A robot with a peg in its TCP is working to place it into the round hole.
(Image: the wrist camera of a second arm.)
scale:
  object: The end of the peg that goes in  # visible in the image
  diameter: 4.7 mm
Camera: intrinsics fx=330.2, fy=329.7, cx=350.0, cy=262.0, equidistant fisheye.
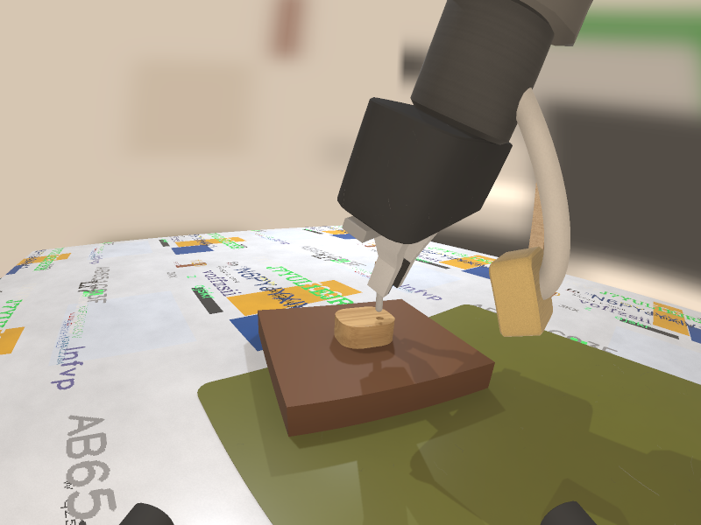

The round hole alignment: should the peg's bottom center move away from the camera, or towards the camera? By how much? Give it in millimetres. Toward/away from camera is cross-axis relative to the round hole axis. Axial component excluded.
1 mm towards
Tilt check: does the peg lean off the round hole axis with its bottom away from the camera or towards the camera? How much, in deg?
Unclear from this view: probably between 24° towards and 13° away. A closer look or another angle would help.
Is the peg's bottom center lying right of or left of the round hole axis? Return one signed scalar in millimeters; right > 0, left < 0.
-1
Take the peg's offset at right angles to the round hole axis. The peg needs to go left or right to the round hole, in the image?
Right
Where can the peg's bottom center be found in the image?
(378, 311)
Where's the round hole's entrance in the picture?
(379, 318)
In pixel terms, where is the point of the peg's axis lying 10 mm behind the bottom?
(379, 297)
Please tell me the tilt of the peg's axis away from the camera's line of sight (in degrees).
81
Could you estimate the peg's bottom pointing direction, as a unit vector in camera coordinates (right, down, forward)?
[-0.05, 1.00, 0.02]
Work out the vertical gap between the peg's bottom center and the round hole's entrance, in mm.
4
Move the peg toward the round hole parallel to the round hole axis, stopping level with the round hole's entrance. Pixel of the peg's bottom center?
(378, 317)
